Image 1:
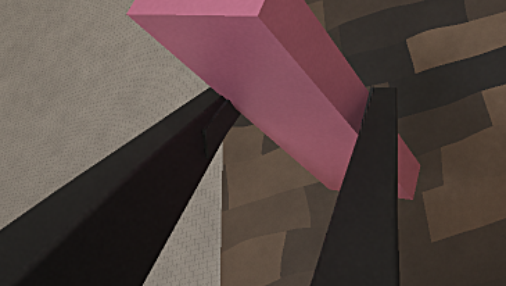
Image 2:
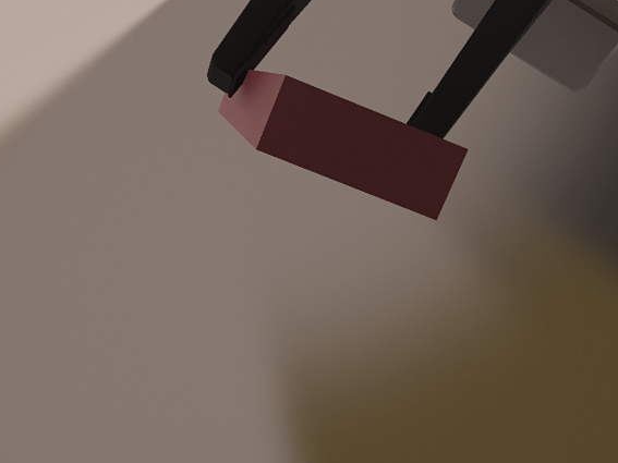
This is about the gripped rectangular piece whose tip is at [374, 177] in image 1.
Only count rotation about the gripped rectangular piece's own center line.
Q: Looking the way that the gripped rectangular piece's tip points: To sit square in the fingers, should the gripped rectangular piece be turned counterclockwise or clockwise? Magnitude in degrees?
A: Counterclockwise, 11°
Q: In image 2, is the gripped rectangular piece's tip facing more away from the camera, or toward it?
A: Toward
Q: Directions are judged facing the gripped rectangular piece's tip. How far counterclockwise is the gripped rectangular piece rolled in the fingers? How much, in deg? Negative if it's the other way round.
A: 11
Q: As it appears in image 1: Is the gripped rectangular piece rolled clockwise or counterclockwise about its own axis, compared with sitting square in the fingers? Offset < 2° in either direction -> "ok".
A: Clockwise
